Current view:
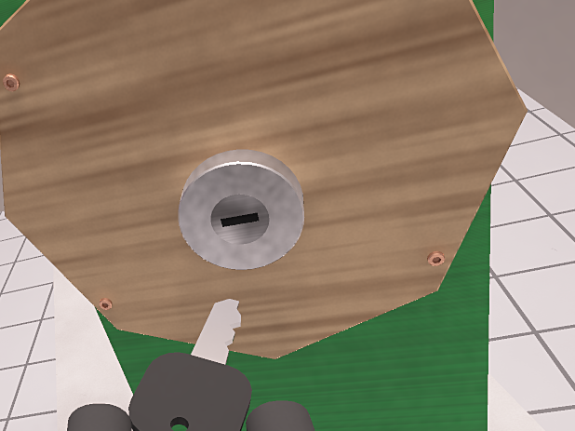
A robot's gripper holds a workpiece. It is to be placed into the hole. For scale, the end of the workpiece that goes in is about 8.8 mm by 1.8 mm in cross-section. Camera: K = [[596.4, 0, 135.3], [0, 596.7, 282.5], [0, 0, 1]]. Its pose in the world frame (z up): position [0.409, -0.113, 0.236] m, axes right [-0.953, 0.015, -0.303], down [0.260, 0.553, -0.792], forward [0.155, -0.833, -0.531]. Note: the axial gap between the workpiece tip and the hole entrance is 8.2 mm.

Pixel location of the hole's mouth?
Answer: (239, 219)
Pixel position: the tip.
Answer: (234, 302)
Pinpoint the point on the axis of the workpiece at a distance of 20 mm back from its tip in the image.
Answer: (211, 355)
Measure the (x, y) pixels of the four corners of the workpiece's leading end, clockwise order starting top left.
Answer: (229, 298), (239, 301), (238, 306), (229, 303)
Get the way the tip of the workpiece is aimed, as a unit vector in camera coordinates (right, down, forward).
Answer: [0.39, -0.62, 0.68]
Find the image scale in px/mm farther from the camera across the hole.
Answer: 3.4
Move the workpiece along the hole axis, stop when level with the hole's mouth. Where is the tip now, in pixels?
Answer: (235, 283)
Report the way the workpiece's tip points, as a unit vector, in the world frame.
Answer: [-0.43, -0.90, 0.01]
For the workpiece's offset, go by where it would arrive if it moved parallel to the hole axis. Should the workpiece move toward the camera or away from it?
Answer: toward
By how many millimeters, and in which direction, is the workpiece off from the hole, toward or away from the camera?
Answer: 20 mm away from the camera
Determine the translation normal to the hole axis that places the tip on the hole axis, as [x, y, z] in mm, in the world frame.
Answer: [-5.2, 1.1, 19.8]
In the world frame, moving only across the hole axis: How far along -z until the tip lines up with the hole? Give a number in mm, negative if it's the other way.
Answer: -20
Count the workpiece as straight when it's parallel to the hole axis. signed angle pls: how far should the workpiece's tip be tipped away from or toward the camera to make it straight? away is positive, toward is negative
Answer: +4°
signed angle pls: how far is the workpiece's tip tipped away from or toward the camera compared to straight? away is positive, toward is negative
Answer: -4°
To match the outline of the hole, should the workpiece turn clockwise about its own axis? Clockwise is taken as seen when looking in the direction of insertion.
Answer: no
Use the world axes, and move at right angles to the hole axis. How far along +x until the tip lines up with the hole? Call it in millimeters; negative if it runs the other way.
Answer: -5
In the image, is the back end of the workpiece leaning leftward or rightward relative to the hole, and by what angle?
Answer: Leftward, 12°
